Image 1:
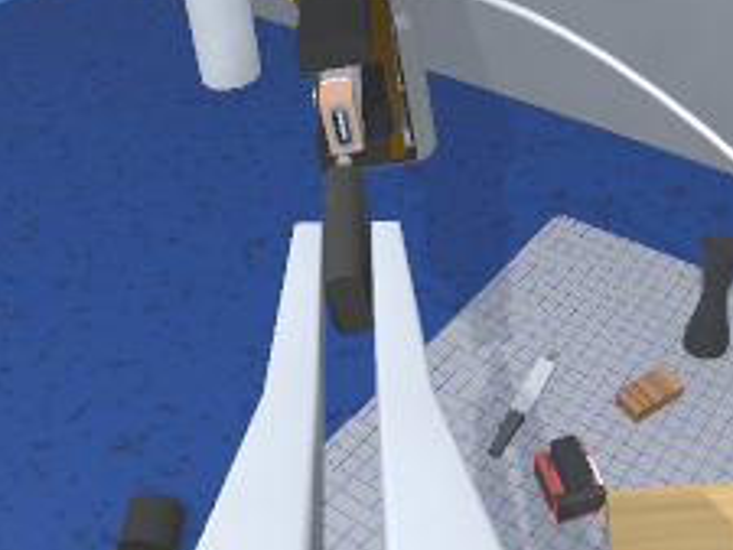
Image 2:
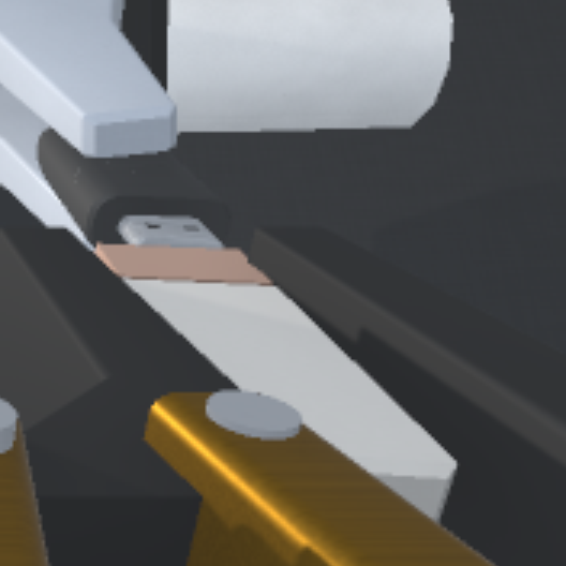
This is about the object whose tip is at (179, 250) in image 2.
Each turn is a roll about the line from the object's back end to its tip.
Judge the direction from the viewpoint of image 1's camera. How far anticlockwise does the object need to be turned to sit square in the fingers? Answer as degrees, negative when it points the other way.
-9

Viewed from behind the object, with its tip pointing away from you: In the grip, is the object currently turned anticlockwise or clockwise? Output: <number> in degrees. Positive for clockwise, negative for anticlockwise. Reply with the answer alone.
-9
